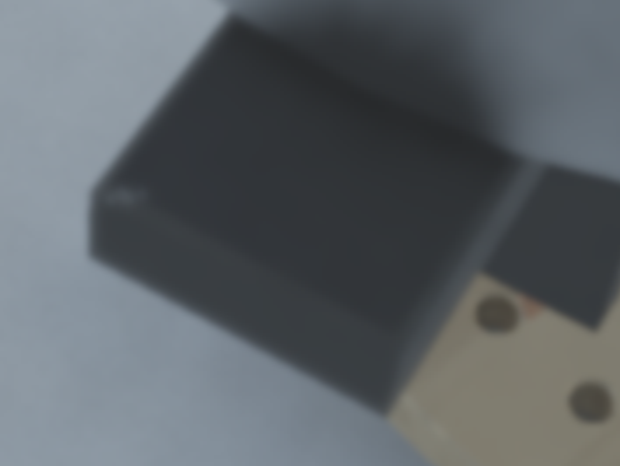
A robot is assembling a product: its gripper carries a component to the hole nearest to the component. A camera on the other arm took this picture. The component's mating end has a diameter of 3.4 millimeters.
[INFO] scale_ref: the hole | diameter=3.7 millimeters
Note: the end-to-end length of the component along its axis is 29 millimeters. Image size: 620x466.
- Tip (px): (528, 317)
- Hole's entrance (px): (497, 313)
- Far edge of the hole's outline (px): (503, 294)
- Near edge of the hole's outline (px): (492, 332)
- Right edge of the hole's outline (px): (520, 319)
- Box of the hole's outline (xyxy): [474, 293, 520, 333]
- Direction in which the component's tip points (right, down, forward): [-0.03, 0.51, 0.86]
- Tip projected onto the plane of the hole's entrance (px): (522, 338)

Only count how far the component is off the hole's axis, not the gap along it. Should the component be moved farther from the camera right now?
Yes

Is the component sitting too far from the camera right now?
No

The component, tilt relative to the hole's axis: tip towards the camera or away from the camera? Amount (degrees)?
Unclear from this view: probably between 12° towards and 20° away. I'd look again from closer, or from another side.
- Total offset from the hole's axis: 2.9 mm
